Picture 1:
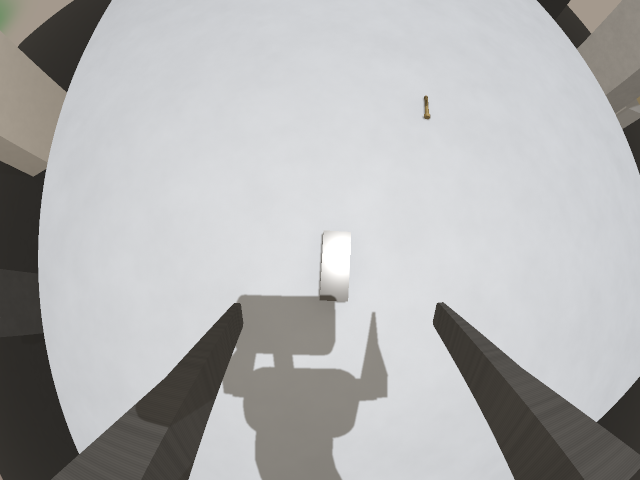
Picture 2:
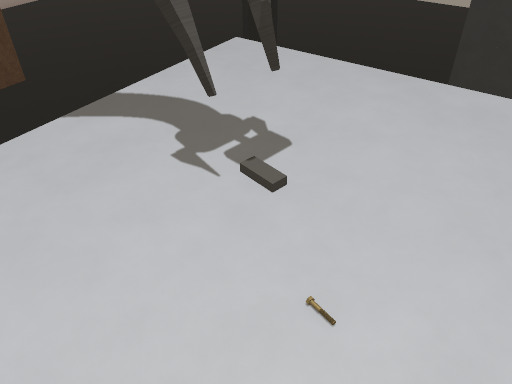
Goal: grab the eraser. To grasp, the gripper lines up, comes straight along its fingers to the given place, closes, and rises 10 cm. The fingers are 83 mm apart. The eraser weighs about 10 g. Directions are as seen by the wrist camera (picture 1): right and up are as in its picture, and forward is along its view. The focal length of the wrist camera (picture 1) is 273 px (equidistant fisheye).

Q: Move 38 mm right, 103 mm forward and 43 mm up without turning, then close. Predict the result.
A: A finger hits the eraser on the way in.

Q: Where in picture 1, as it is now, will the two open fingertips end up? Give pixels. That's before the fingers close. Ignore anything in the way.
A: (326, 224) and (427, 226)

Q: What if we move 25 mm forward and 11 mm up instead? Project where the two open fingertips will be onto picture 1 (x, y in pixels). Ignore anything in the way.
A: (254, 280) and (416, 281)

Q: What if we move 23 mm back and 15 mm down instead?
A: (227, 368) and (453, 363)

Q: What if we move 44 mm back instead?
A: (199, 354) and (490, 347)

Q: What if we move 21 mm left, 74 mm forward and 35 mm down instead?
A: (244, 332) and (361, 335)

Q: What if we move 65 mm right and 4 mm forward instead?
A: (394, 311) and (533, 298)

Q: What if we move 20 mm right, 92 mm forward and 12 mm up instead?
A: (302, 265) and (411, 265)

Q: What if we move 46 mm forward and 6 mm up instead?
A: (263, 283) and (404, 283)
